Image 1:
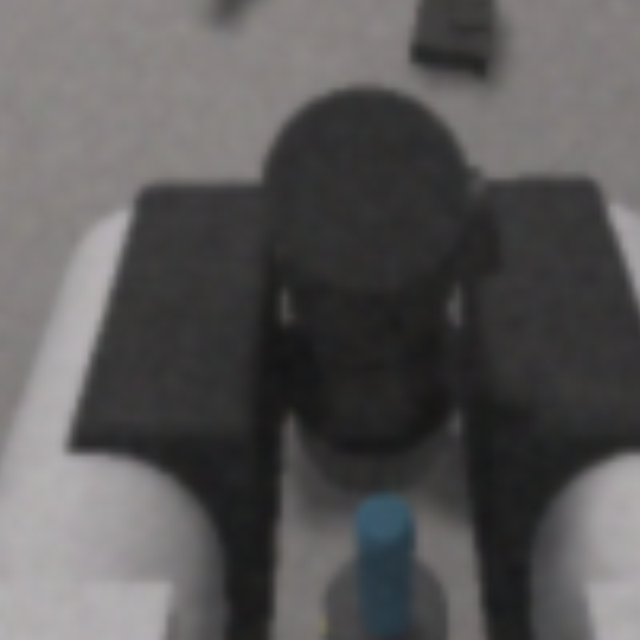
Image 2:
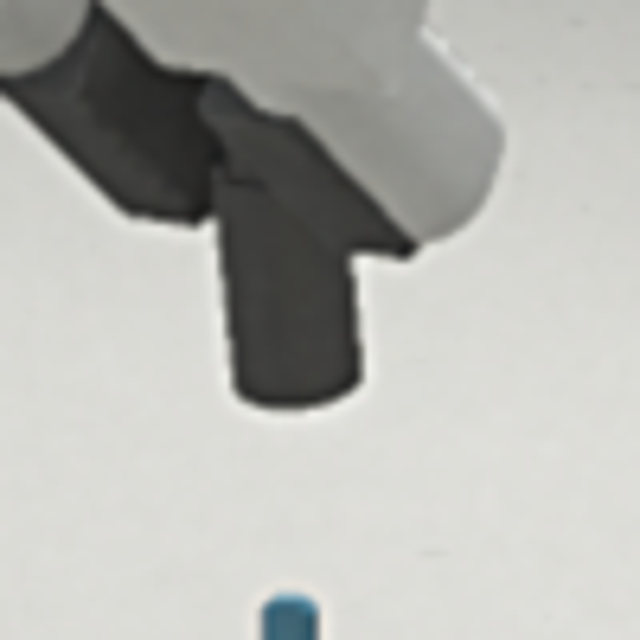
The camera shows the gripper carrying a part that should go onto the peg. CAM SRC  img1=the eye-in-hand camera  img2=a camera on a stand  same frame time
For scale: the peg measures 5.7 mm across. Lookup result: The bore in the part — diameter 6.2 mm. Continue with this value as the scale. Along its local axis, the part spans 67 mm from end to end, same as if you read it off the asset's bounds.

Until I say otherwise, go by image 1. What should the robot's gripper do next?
Tilt the part's top 14° to the far side, pivoting on its leading end. Move the part 0.8 mm right and 1.5 mm to the near side. Then slide it straight on.
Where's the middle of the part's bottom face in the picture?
(373, 413)
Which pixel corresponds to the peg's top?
(384, 521)
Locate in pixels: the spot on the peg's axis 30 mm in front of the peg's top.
(382, 386)
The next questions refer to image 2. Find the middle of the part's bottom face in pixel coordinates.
(298, 382)
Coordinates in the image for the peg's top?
(290, 597)
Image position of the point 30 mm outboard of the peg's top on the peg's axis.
(300, 296)
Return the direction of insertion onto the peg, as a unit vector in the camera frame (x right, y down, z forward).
[0.00, 0.95, 0.32]
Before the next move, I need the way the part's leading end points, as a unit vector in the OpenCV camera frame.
[0.14, 0.86, 0.49]
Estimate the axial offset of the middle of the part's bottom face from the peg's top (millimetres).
21.0 mm
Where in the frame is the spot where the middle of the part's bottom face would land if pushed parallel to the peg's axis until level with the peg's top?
(291, 592)
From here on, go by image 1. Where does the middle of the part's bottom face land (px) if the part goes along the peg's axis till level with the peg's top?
(375, 504)
